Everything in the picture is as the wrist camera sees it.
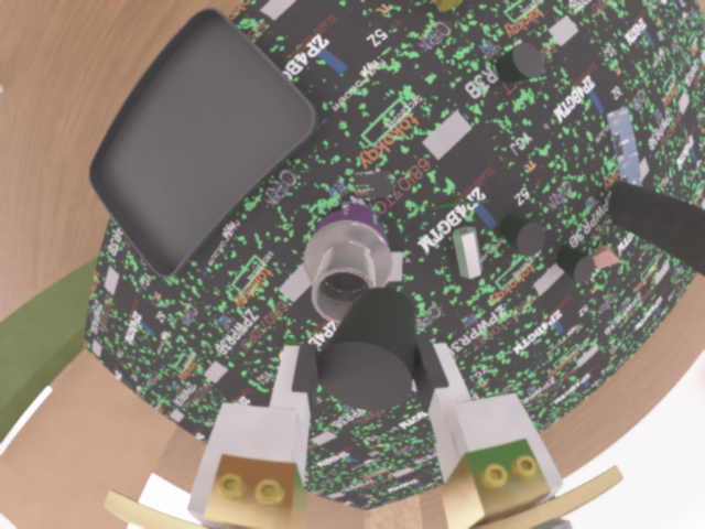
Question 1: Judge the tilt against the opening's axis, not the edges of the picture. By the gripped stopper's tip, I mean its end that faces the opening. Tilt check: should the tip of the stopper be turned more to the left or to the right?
left
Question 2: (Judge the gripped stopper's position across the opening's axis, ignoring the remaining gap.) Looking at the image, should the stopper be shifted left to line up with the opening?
Yes
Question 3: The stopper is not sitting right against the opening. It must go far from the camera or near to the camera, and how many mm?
Far from the camera, by 8.8 mm.
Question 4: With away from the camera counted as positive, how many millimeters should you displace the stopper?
8.8 mm
